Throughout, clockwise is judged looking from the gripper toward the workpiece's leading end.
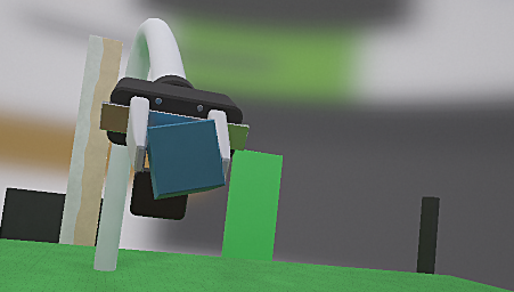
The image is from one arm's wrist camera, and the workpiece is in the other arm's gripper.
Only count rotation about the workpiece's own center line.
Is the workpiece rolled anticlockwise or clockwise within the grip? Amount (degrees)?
16 deg clockwise

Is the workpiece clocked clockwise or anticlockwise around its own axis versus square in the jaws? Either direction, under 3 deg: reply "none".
clockwise

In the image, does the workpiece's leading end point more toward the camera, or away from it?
toward
